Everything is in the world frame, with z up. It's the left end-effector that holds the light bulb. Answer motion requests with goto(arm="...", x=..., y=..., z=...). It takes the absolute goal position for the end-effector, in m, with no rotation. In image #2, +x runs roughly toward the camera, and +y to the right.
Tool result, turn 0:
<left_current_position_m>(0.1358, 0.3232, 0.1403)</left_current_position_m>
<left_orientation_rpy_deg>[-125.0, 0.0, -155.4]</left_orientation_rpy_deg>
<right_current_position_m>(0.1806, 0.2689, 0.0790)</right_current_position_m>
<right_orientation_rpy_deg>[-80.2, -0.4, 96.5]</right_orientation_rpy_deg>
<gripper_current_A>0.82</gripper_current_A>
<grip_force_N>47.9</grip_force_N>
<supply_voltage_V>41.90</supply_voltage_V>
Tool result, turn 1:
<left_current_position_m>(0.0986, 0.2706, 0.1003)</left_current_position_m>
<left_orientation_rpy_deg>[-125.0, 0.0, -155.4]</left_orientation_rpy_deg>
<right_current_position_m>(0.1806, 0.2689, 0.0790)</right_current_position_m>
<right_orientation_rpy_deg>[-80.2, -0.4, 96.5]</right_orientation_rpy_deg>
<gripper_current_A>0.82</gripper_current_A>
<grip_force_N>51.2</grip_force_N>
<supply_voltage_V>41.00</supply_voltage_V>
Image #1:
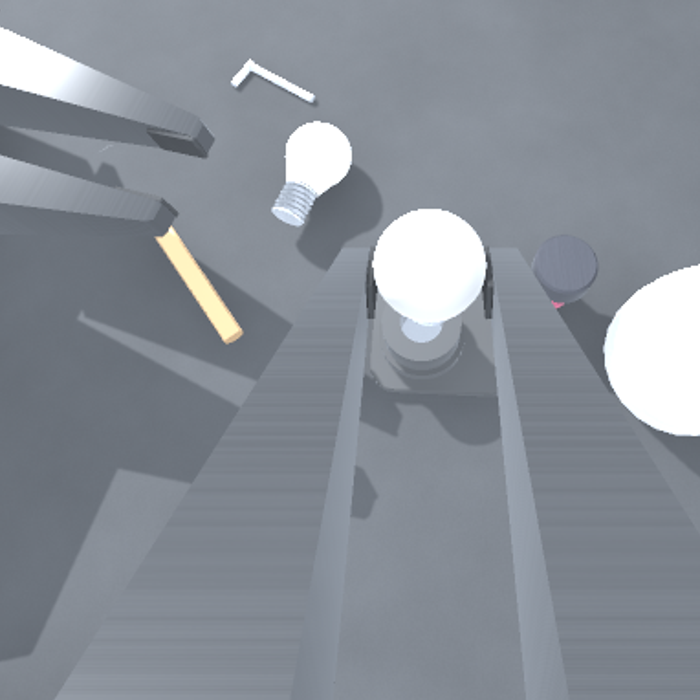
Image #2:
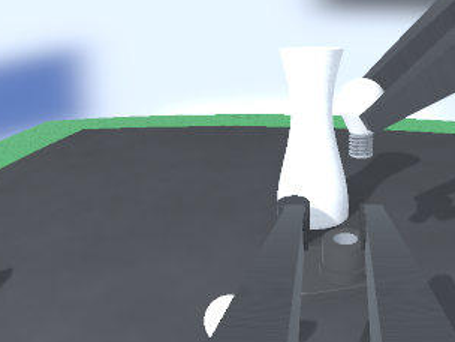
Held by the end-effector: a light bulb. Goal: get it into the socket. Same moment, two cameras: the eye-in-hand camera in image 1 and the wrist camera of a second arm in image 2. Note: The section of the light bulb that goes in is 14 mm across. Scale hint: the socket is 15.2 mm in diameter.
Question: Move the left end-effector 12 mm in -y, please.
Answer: goto(arm="left", x=0.0986, y=0.2586, z=0.1003)
